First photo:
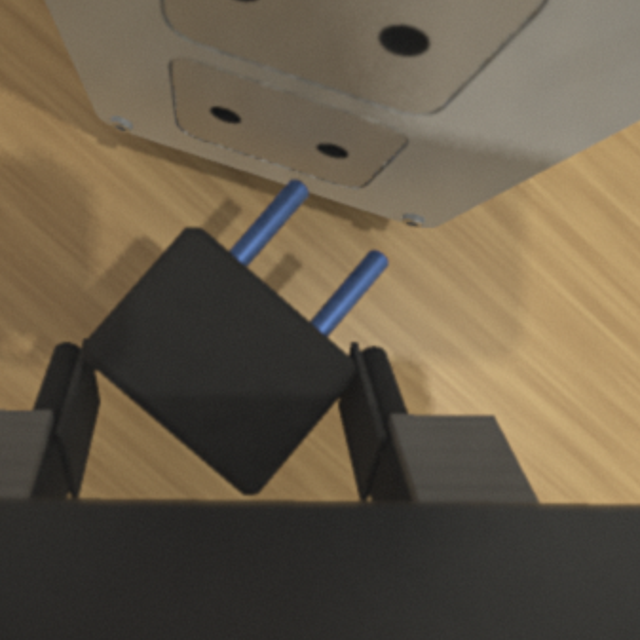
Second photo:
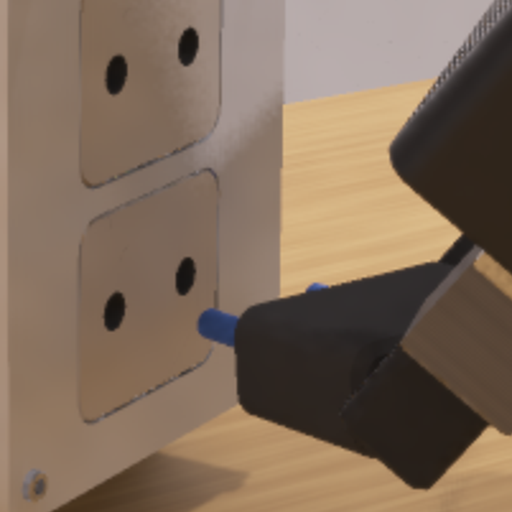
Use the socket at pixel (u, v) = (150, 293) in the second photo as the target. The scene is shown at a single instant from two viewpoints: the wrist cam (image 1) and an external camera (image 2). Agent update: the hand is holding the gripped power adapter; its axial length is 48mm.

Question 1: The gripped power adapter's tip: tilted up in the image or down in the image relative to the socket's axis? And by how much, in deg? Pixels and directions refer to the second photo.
up, 4 deg
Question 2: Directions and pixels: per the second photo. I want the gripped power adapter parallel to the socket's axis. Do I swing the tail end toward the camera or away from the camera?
away
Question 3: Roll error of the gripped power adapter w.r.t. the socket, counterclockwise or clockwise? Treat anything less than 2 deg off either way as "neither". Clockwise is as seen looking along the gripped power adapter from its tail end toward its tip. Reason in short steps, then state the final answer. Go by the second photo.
Across its tip, its midline runs from (260, 295) to (261, 323)
Matched to the socket, that would run from (260, 295) to (261, 323)
So it's rolled about 0°
So: neither
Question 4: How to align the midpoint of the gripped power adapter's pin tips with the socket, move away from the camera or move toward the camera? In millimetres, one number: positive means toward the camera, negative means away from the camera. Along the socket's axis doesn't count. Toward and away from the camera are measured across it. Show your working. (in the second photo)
The second photo: tip at (260, 309), socket at (150, 293)
The first photo: tip at (341, 221), socket at (279, 133)
Let g be the gap along the axis, d the offset away from the second photo's camera, and s the offset downward in the second photo
s ≈ -0.9 mm
In the second photo it looks 16.1 mm out along the axis: 0.87 g + 0.5 d = 16.1
In the first photo it looks 15.3 mm across the axis (right is positive): 0.93 d - 0.38 s = 15.3
Solving: g = 9.3 mm, d = 16.1 mm
So: 16.1
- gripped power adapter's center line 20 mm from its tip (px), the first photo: (269, 305)
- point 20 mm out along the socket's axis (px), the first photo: (243, 247)
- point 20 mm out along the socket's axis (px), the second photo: (272, 318)
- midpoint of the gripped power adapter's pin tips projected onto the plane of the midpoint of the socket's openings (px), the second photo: (205, 298)
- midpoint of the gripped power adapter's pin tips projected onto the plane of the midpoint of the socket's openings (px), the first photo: (357, 171)
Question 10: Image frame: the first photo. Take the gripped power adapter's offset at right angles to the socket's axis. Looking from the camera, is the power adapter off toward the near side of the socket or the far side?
Far side
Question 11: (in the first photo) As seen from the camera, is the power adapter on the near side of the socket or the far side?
far
